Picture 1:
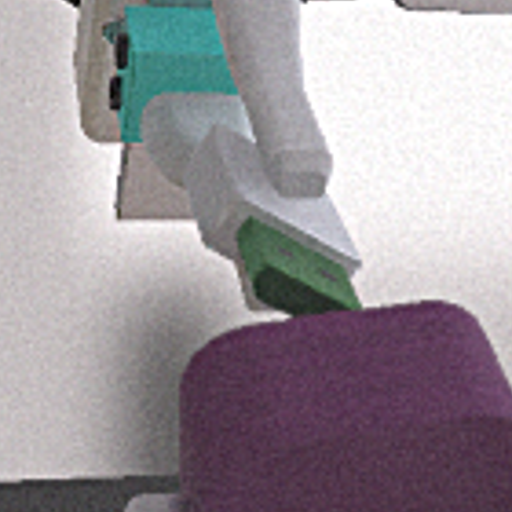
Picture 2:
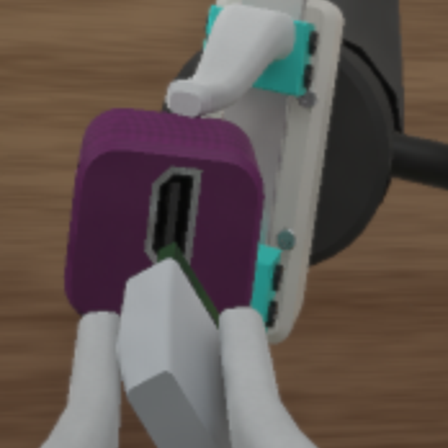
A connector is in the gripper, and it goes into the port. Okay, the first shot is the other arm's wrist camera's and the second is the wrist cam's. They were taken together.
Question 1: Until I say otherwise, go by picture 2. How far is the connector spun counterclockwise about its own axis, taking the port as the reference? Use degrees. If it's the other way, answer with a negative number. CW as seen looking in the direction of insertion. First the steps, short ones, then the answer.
Across its tip, its midline runs from [173, 297] to [200, 282]
Matched to the port, that would run from [171, 287] to [202, 292]
So it's rolled about 38° counterclockwise
=> 38

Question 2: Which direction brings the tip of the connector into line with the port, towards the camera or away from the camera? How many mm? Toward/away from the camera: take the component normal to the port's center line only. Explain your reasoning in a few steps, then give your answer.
Picture 2: tip at [186, 290], port at [172, 219]
Picture 1: tip at [304, 303], port at [367, 414]
Let g be the gap along the axis, d the offset away from picture 2's camera, and s the offset to the right in picture 2
s ≈ 1.5 mm
In picture 2 it looks 9.3 mm out along the axis: 0.42 g + 0.91 d - 0.01 s = 9.3
In picture 1 it looks 12.6 mm out along the axis: 0.72 g + 0.31 d + 0.61 s = 12.6
Solving: g = 14.8 mm, d = 3.4 mm
=> 3.4 mm towards

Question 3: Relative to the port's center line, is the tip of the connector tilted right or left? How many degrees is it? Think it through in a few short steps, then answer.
Tip at [186, 290]
20 mm back along its center line: [182, 381]
If it were straight, that would be at [193, 377]
The difference has a component of 11.2 px left
At about 8.32 px/mm, that's 11.2 / 8.32 = 1.3 mm
Its tail end leans asin(1.3 / 20) = 4° that way, so its tip points right
=> 4 degrees right
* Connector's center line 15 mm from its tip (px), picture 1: [273, 226]
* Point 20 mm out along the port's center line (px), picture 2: [175, 286]
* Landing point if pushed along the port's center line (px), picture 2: [183, 241]
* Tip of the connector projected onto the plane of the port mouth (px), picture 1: [336, 402]
